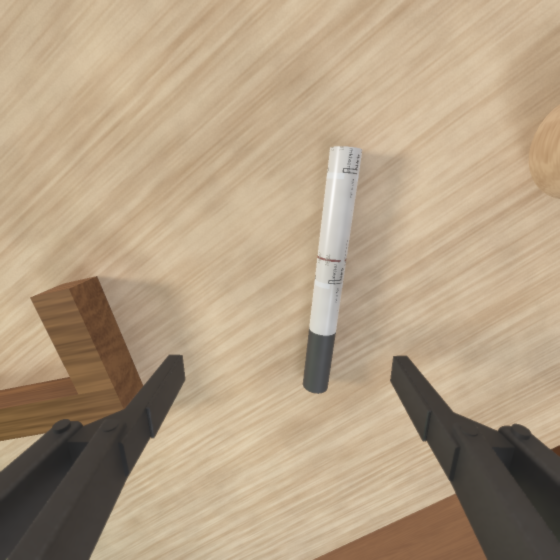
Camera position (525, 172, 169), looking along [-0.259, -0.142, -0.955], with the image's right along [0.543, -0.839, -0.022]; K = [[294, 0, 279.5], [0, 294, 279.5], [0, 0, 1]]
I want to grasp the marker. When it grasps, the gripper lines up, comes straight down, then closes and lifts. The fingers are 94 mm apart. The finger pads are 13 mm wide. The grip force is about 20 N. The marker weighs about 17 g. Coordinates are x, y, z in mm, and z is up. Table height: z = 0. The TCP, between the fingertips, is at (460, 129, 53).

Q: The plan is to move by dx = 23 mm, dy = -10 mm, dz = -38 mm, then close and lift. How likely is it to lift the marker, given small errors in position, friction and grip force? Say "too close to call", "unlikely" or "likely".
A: unlikely
